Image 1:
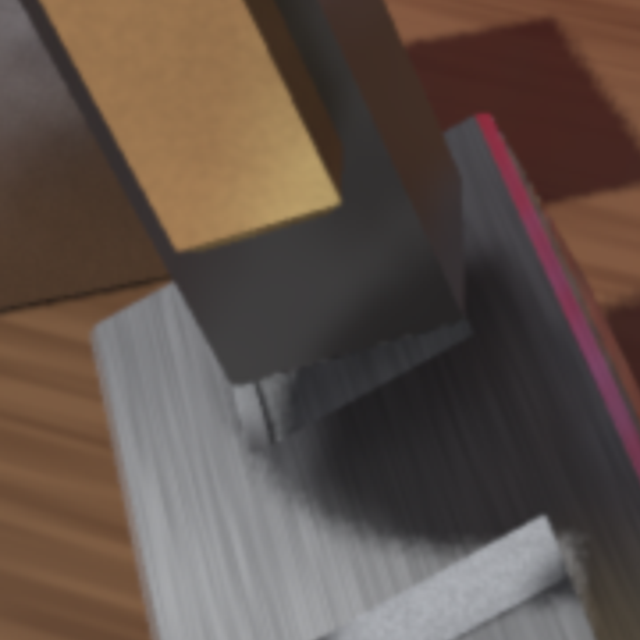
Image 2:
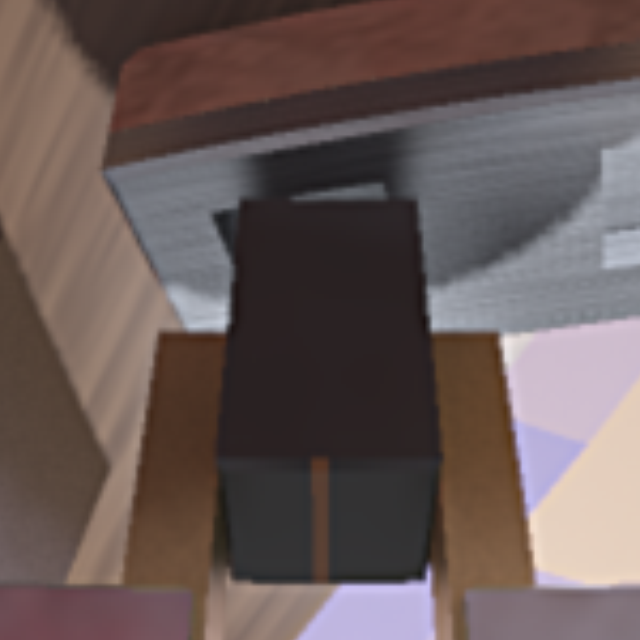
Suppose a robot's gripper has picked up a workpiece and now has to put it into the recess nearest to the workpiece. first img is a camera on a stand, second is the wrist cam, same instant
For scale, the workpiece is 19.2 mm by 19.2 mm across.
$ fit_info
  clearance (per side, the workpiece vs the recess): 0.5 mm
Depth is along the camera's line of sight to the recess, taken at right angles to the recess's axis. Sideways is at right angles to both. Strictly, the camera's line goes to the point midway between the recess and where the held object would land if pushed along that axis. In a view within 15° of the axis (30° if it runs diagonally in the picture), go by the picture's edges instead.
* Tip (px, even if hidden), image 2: (328, 261)
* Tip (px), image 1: (353, 286)

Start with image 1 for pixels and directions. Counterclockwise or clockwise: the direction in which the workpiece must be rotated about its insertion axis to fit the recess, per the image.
counterclockwise

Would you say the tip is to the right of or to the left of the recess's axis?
Right
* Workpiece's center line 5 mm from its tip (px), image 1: (329, 237)
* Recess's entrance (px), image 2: (314, 256)
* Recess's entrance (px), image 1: (339, 328)

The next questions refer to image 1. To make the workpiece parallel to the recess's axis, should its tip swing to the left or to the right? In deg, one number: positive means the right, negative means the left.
6.5
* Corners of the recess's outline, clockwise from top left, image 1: (214, 322), (422, 208), (472, 334), (250, 456)
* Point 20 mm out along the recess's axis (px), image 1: (212, 143)
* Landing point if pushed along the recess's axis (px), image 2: (328, 234)

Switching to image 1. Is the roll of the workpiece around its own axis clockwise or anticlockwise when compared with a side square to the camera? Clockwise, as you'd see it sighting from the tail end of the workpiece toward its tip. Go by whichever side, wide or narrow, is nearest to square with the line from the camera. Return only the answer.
Clockwise
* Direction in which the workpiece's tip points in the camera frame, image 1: [0.27, 0.68, 0.69]
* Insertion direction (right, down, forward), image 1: [0.37, 0.63, 0.68]
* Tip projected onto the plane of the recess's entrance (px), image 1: (379, 324)
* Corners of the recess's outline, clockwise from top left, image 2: (209, 212), (382, 182), (410, 297), (256, 321)
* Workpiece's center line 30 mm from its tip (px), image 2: (328, 467)
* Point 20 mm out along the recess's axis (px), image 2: (316, 391)

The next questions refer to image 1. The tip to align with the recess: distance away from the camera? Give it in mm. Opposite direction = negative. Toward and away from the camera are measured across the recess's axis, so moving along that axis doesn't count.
2.8

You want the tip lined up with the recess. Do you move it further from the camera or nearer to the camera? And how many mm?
Further, 2.8 mm
